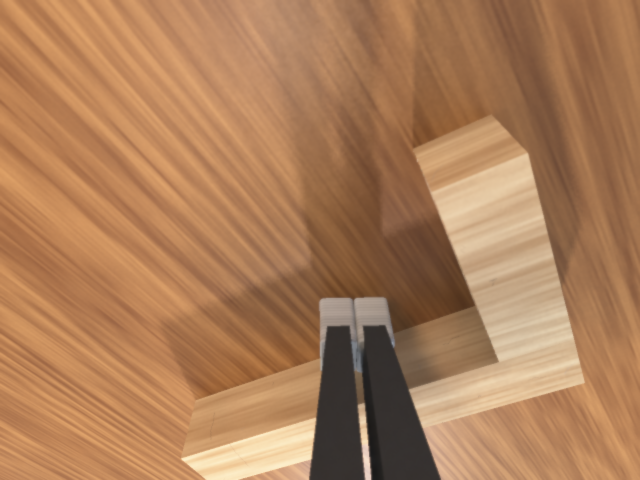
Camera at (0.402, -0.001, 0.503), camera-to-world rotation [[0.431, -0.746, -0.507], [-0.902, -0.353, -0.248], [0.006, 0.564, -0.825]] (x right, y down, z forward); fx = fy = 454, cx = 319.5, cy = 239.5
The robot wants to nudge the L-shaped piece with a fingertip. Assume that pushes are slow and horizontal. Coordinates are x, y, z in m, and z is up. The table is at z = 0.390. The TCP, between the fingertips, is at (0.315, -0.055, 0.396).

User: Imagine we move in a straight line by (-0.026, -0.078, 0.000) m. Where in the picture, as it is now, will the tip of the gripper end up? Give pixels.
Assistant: (496, 419)

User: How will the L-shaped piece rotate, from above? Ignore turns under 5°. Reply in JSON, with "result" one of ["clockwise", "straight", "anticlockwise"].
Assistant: {"result": "anticlockwise"}
